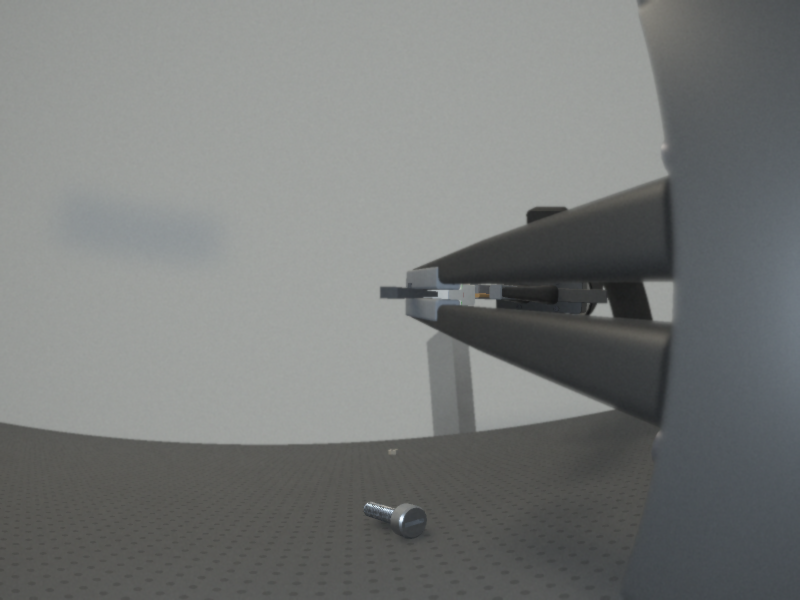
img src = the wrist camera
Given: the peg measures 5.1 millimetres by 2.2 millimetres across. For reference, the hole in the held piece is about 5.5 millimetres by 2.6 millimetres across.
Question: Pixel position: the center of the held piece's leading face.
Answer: (463, 295)
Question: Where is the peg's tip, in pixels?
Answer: (475, 295)
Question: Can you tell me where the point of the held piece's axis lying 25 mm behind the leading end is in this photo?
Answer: (438, 294)
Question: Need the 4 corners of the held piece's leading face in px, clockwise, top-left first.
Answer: (451, 284), (475, 285), (474, 305), (451, 304)
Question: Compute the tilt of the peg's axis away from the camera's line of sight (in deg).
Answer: 23
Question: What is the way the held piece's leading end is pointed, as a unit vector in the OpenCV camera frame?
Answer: [0.56, 0.00, 0.83]
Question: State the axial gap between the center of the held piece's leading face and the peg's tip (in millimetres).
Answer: 27.8
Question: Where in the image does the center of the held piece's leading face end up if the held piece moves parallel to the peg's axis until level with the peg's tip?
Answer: (484, 295)
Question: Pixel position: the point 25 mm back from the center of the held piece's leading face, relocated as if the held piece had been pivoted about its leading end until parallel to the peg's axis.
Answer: (438, 294)
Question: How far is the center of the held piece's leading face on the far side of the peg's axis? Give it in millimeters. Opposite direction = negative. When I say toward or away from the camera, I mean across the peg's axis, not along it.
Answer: -5.7
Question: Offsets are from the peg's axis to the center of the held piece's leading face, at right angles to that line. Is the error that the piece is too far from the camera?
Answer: No
